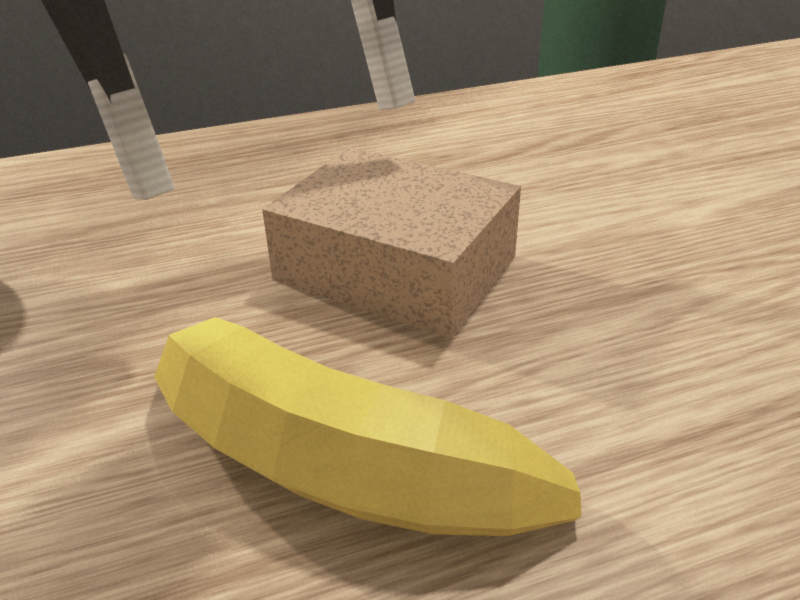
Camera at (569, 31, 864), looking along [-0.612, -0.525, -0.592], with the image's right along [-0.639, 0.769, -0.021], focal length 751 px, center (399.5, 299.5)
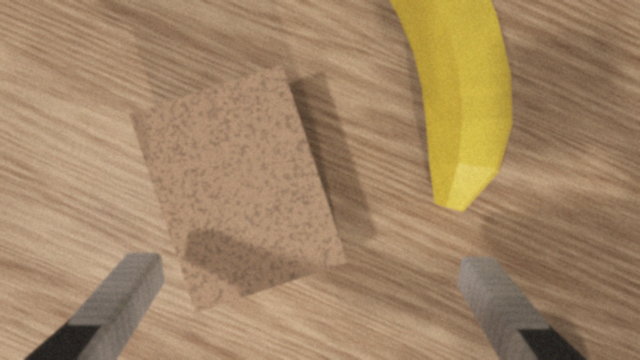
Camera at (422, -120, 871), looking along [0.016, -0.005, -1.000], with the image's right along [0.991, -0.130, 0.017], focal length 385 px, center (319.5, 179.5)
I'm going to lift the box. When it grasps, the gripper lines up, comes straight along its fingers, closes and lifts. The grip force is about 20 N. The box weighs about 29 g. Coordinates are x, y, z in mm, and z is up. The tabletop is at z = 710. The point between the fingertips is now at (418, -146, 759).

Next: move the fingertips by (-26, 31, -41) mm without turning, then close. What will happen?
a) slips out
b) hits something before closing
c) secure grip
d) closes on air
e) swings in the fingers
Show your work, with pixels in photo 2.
Open fingertips: (129, 176) and (345, 179)
Their height above the table: 8 mm
Way in: clear.
The fingers overlap it by 24 mm from their tips.
Width at the pads: 62 mm
Once gripped, the pads press on it about 15° from head-on.
Weight: about 29 g
Center of mass: (246, 187)
The pads can hold that.
Answer: c

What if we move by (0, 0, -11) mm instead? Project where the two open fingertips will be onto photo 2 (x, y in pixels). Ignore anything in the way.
(176, 260) and (446, 263)
